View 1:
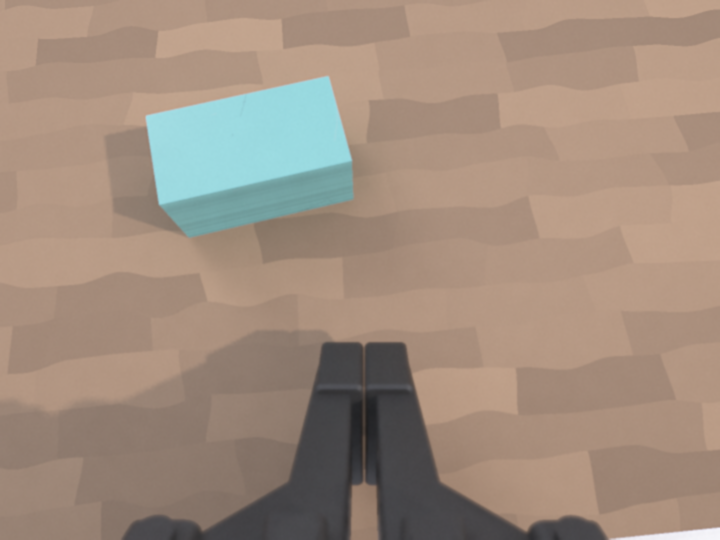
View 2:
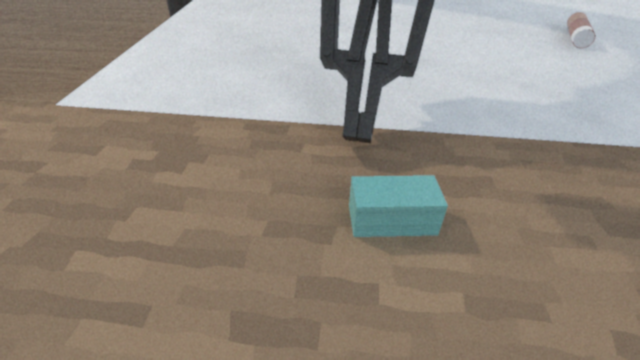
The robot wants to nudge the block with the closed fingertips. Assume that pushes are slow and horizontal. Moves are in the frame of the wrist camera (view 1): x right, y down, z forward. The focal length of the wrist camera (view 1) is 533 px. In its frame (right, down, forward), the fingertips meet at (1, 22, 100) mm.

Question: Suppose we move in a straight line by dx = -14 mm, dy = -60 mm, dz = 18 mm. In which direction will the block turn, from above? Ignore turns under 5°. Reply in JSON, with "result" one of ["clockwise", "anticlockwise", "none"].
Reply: {"result": "anticlockwise"}
